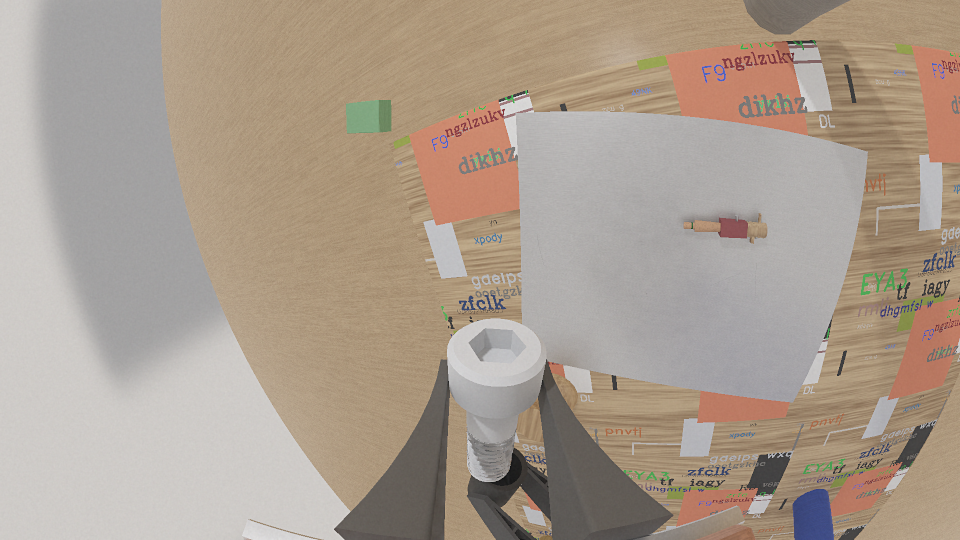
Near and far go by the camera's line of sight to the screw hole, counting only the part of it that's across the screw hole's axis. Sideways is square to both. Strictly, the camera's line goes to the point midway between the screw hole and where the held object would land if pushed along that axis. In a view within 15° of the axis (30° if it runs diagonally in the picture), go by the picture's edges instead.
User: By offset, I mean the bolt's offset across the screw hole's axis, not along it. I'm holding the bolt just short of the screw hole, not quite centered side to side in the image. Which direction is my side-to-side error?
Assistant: Leftward.
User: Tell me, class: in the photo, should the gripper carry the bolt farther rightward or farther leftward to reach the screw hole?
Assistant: It should carry it farther rightward.
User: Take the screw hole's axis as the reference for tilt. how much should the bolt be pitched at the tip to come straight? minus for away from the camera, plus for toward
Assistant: -5°
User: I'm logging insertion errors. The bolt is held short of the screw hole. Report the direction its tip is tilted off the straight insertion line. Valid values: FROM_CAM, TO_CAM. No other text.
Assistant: TO_CAM
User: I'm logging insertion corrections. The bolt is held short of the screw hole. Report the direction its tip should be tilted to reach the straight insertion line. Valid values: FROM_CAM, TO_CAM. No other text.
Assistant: FROM_CAM
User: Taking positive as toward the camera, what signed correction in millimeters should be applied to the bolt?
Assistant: -8.7 mm
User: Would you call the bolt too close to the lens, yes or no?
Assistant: Yes
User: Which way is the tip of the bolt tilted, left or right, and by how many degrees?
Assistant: Right, 8 degrees
